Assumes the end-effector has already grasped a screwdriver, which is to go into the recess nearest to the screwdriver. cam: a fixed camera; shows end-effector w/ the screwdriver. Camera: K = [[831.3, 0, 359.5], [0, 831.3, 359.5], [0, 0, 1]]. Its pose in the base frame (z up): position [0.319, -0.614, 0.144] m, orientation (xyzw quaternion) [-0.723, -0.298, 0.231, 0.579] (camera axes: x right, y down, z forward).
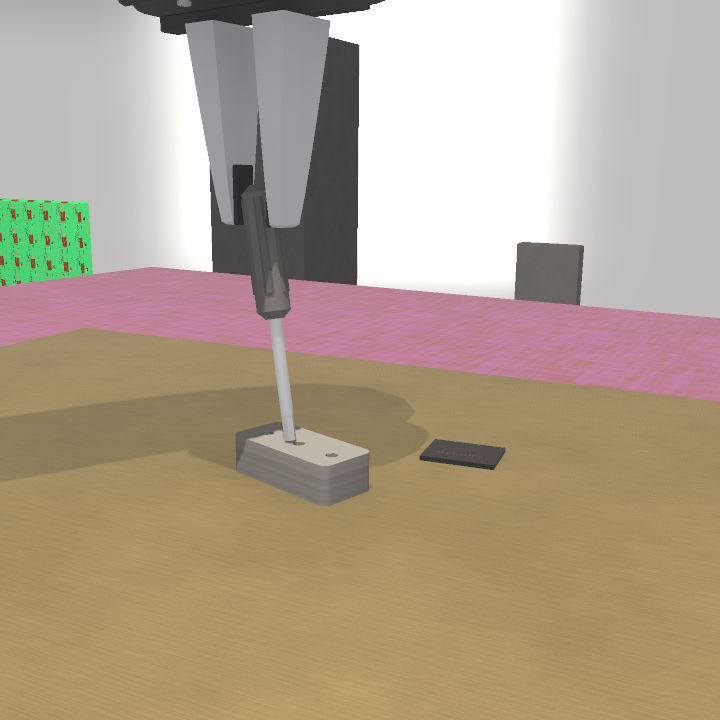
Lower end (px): (290, 440)
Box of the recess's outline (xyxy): [292, 441, 305, 445]
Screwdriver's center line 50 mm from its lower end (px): (274, 313)
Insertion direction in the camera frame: [-0.01, 0.97, 0.22]
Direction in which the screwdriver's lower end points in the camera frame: [0.12, 0.99, 0.07]
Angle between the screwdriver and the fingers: 11°

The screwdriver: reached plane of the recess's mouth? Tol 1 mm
Yes
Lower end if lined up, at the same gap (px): (298, 442)
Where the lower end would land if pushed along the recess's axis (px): (290, 441)

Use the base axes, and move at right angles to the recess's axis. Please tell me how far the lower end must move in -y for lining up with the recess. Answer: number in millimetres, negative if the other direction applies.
-1.1

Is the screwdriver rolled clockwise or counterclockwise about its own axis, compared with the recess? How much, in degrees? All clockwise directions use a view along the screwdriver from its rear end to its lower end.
Unclear from this view: probably between 21° clockwise and 16° counterclockwise. I'd look again from closer, or from another side.

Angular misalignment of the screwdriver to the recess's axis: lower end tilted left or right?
Right

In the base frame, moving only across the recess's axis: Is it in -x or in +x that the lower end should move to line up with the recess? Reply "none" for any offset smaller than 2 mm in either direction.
+x

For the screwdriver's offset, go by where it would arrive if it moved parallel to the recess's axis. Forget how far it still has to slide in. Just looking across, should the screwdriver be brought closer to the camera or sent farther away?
closer

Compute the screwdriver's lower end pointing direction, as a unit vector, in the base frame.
[0.20, -0.02, -0.98]

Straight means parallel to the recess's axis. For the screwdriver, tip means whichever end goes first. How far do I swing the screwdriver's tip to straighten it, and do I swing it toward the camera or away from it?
9°, away from the camera

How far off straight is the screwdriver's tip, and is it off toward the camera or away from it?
9°, toward the camera

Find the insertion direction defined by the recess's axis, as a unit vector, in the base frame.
[0.00, 0.00, -1.00]
